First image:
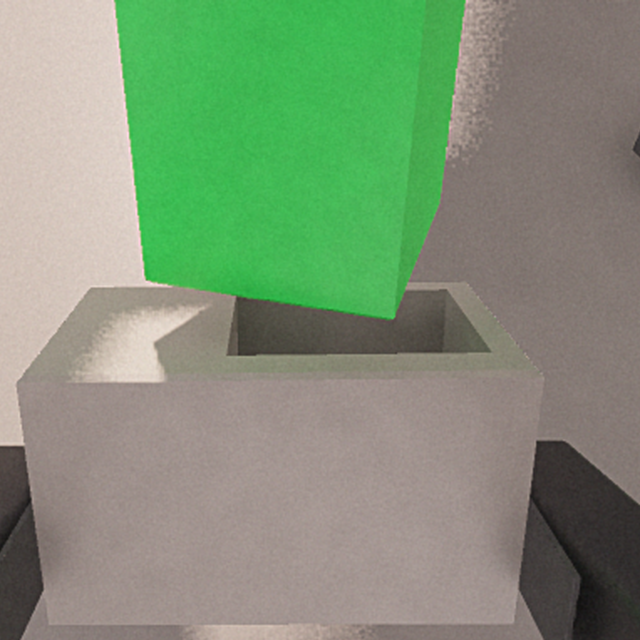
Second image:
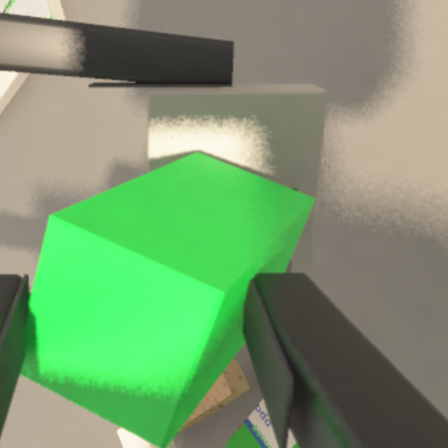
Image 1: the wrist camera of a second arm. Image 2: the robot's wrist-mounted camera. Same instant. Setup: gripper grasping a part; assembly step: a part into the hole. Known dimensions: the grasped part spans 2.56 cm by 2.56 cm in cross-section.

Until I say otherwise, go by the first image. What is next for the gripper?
Tilt the part's rear end 17° away from the camera, pivoting on its tip. Twist it 17° counterclockwise, as seen from its rear end. Shift the part 5.4 mm right. Then slide it straight in.
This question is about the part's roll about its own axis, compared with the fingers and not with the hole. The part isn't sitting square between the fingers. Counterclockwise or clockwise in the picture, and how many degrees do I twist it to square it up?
Counterclockwise, 17°
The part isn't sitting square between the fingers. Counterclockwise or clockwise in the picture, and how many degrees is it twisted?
Clockwise, 17°
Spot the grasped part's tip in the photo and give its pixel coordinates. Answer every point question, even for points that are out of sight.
[300, 243]
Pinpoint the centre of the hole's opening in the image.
[349, 318]
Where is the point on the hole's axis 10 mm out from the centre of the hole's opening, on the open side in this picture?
[351, 227]
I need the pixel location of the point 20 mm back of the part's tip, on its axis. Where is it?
[304, 49]
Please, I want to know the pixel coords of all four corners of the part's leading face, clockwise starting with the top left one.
[231, 183], [433, 208], [388, 320], [153, 282]
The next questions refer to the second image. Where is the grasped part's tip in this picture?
[234, 231]
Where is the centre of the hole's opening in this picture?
[232, 246]
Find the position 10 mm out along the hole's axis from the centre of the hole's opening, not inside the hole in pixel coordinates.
[233, 259]
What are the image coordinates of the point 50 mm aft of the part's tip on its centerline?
[138, 311]
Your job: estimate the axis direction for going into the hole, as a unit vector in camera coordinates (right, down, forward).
[0.13, -0.35, 0.93]
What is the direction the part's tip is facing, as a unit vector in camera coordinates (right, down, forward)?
[0.42, -0.33, 0.85]
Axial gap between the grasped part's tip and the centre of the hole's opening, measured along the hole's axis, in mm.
8.4 mm
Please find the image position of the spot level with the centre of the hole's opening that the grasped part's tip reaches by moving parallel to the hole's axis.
[233, 222]
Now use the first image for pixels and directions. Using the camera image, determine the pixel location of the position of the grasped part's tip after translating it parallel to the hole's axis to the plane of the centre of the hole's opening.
[300, 319]
